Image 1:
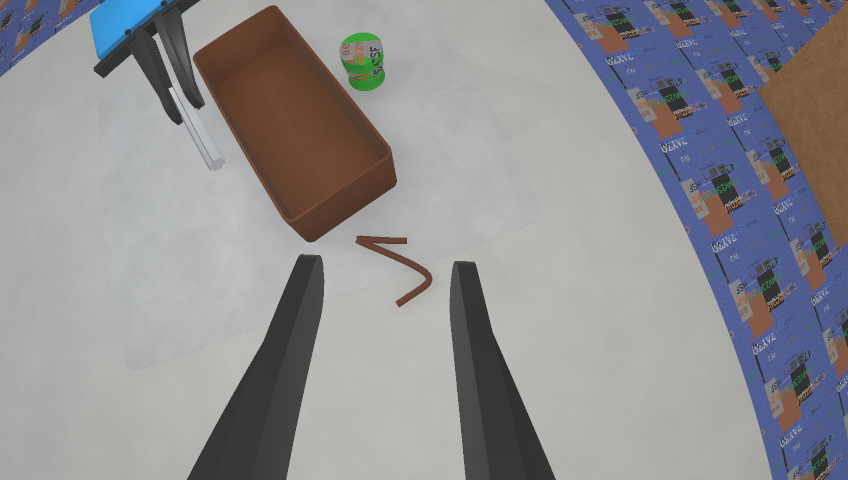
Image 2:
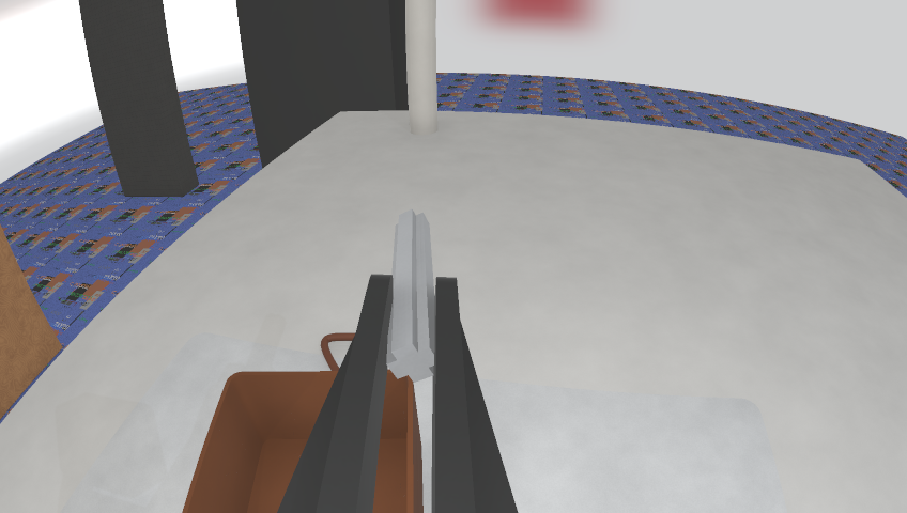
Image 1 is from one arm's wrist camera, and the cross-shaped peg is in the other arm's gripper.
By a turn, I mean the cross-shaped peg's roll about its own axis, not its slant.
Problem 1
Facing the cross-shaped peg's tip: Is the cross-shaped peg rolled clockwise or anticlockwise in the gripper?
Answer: Clockwise
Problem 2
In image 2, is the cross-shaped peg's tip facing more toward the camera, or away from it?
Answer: Away
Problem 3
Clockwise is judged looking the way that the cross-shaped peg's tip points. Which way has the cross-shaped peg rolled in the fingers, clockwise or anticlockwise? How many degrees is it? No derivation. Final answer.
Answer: 28 degrees anticlockwise
